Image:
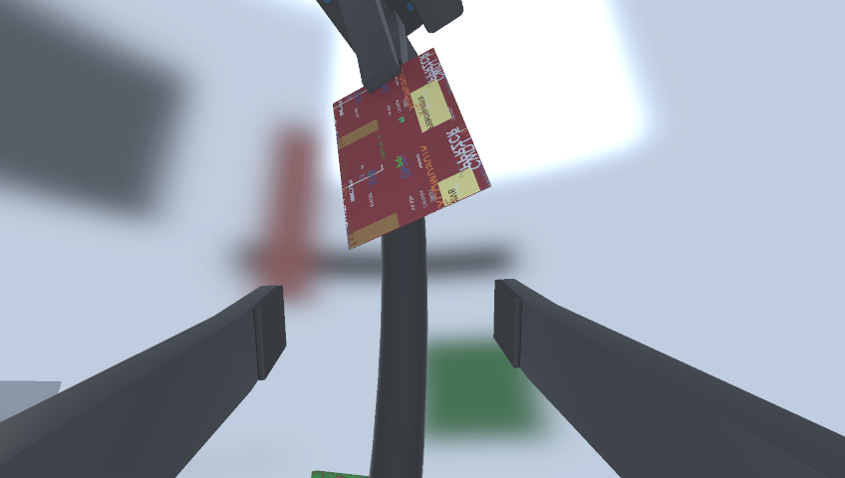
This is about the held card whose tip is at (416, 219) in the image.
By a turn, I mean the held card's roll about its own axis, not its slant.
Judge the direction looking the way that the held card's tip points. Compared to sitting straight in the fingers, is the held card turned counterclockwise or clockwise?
counterclockwise
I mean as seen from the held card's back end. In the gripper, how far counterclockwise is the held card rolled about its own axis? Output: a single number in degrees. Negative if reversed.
5
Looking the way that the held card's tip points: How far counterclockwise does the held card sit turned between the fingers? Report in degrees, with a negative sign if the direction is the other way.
5
